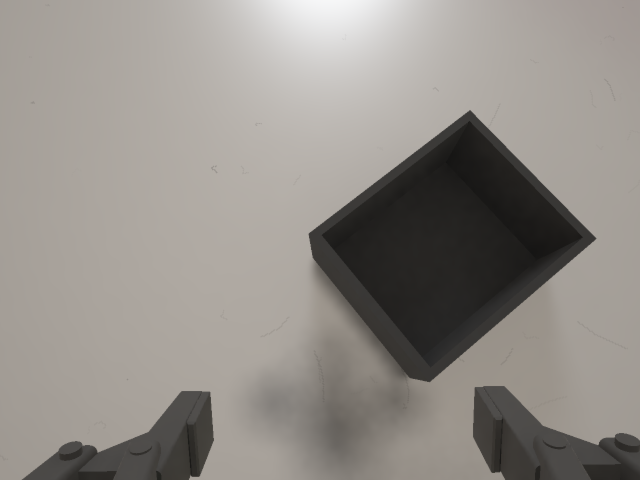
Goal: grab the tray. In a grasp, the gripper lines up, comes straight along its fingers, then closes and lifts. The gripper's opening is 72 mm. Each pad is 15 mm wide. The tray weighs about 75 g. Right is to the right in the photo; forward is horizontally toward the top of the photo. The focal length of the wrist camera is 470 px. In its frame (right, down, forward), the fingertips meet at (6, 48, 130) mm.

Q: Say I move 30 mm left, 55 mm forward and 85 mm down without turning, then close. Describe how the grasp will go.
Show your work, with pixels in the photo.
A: Open fingertips: (199, 275) and (348, 272)
Their height above the table: 22 mm
Way in: a finger hits the tray at (370, 309).
Answer: A finger hits the tray on the way in.

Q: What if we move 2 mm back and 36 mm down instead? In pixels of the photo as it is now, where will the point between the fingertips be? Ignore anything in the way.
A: (339, 408)
